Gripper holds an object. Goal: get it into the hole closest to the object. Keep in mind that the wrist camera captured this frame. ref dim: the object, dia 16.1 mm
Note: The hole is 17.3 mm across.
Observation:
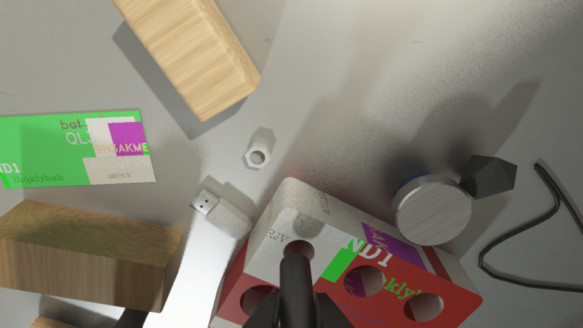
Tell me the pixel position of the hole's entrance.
(299, 252)
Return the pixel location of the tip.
(295, 265)
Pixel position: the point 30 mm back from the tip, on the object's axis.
(297, 311)
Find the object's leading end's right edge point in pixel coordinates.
(310, 264)
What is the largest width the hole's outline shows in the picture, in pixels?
31 px
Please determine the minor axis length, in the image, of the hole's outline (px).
25 px
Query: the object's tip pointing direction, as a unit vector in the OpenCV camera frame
[-0.03, -0.43, 0.90]
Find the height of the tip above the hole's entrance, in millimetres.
11 mm
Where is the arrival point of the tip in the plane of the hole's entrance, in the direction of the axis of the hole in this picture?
(294, 251)
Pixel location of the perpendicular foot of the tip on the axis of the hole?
(299, 267)
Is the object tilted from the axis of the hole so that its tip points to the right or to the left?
Left
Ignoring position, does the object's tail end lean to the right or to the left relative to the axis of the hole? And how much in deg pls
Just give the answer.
Right, 1.5°
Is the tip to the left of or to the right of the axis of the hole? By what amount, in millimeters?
Left, 3 mm
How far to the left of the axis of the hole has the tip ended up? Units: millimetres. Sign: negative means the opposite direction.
+3
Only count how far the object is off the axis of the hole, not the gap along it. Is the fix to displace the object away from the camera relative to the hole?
Yes
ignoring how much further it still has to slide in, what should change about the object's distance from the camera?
make it farther
